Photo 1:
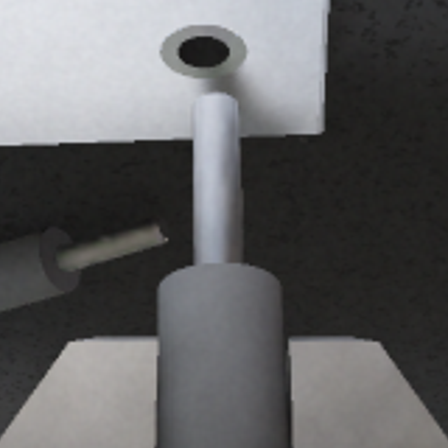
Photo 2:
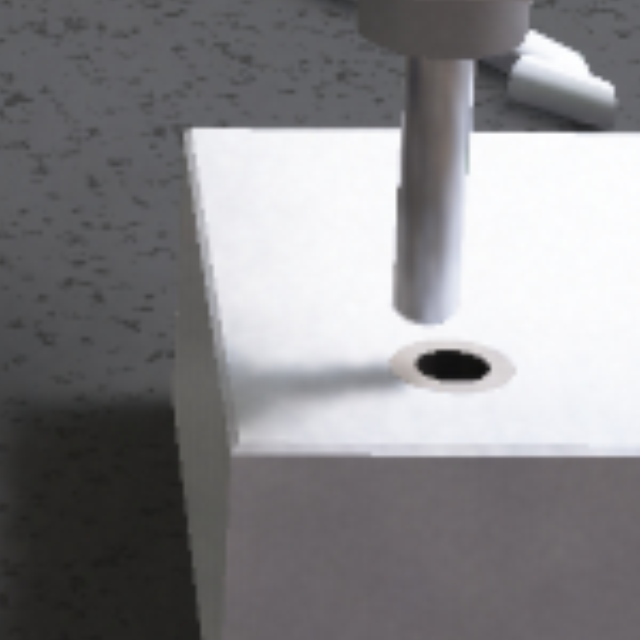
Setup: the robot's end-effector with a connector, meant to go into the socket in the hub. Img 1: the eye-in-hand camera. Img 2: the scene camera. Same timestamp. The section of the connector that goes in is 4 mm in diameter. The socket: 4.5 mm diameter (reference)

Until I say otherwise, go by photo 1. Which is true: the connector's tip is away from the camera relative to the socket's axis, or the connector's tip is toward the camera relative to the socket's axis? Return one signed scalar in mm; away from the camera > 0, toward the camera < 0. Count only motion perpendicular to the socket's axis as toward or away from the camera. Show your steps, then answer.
Photo 1: leading end at (215, 100), socket at (203, 52)
Photo 2: leading end at (424, 315), socket at (452, 366)
Let g be the gap along the axis, d the offset away from photo 1's camera, and s the offset to the right in photo 1
s ≈ 1.0 mm
In photo 1 it looks 4.1 mm out along the axis: 0.79 g + 0.61 d = 4.1
In photo 2 it looks -1.8 mm across the axis (right is positive): -1.0 d + 0.09 s = -1.8
Solving: g = 3.7 mm, d = 1.9 mm
Final answer: 1.9
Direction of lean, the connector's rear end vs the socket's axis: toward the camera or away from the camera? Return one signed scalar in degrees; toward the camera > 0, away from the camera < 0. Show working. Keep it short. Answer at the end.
If it were straight, the connector would be seen about 55° from end-on
It's seen about 55° from end-on
Its rear end leans 55 - 55 = 0°
Final answer: 0
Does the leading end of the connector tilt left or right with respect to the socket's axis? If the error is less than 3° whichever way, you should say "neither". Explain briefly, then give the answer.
Leading end at (215, 100)
30 mm back along its center line: (223, 435)
If it were straight, that would be at (218, 434)
The difference has a component of 4.9 px right
At about 13.42 px/mm, that's 4.9 / 13.42 = 0.4 mm
Its rear end leans asin(0.4 / 30) = 1° that way, so its leading end points left
Final answer: neither
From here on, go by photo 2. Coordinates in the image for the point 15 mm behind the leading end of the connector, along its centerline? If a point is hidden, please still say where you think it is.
(439, 77)
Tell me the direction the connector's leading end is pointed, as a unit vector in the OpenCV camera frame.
[-0.03, 0.92, 0.40]
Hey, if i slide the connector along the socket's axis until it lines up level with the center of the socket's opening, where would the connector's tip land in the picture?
(420, 372)
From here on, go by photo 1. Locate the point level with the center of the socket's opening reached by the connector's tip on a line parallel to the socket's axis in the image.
(214, 65)
